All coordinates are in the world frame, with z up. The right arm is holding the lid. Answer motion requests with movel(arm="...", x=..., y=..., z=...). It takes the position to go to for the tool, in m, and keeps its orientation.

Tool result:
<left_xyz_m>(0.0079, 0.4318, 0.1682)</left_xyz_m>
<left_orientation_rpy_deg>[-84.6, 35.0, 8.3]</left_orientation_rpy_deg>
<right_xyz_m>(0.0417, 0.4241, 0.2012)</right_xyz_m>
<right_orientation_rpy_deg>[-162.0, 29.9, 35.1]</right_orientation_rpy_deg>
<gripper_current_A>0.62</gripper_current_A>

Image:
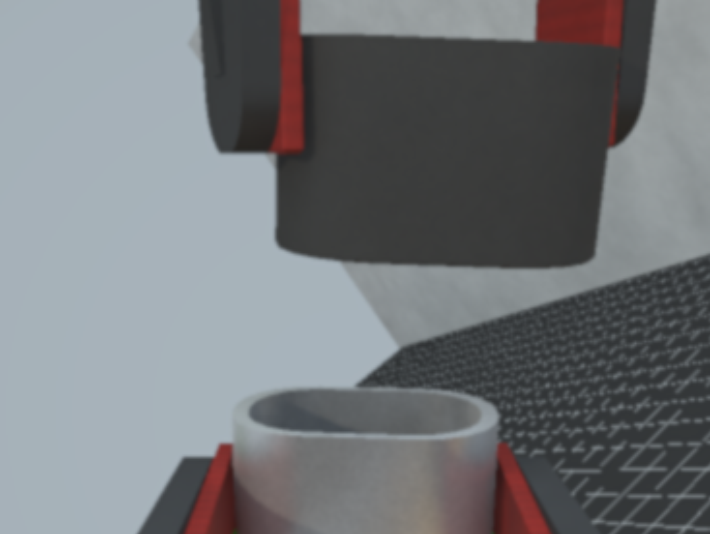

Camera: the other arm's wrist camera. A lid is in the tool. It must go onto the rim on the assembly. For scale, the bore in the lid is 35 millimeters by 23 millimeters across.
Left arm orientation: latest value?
[-84.6, 35.0, 8.3]
